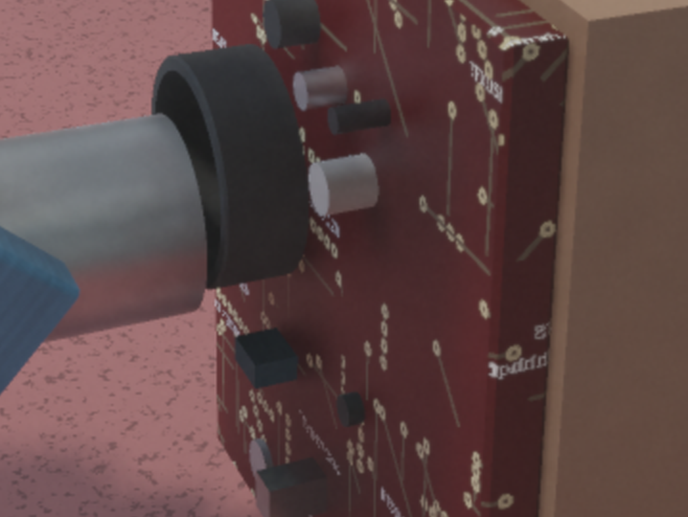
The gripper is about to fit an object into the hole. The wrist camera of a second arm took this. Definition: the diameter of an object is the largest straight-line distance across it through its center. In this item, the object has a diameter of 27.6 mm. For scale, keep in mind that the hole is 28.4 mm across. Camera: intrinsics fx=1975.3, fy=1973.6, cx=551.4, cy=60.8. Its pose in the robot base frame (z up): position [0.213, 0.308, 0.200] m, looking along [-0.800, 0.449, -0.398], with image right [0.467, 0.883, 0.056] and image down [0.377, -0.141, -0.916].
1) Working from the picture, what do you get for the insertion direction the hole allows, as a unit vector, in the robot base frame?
[0.00, 1.00, 0.00]
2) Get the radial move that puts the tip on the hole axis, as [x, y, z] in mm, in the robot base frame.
[-0.4, 0.0, 5.6]
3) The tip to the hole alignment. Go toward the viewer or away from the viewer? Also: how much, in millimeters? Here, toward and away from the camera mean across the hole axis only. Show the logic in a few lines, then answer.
Tip at (174, 213), hole at (186, 173)
Gap along the axis ≈ 1.9 mm
Pushed straight in, it lands at (187, 210)
Its miss has a component of 4.8 px away from the viewer
Scale that way ≈ 2.02 px/mm
Offset = 4.8 / 2.02 = 2.4 mm
Answer: 2.4 mm toward
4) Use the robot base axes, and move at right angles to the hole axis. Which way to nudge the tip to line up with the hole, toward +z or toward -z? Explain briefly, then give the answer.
Move toward the bottom of the picture ≈ -5.1 mm, along [0.48, 0.00, -0.88]
Move away from the viewer ≈ -2.4 mm, along [-0.88, 0.00, -0.48]
z: -5.1 × -0.88 + -2.4 × -0.48 = 5.6 mm
Answer: +z
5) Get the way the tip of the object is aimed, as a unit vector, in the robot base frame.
[0.00, 1.00, 0.00]
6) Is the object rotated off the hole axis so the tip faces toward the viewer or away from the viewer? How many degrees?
0 degrees
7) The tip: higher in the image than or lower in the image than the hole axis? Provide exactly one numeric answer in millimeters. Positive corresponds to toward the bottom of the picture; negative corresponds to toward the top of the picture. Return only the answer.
5.1
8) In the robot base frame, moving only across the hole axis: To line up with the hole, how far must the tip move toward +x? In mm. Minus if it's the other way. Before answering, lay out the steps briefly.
Move toward the bottom of the picture ≈ -5.1 mm, along [0.48, 0.00, -0.88]
Move away from the viewer ≈ -2.4 mm, along [-0.88, 0.00, -0.48]
x: -5.1 × 0.48 + -2.4 × -0.88 = -0.3 mm
Answer: -0.3
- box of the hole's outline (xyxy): [154, 70, 220, 275]
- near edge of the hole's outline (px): (215, 166)
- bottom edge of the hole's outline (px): (203, 275)
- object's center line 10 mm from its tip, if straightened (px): (102, 226)
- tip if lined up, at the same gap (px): (172, 175)
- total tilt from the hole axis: 0 degrees
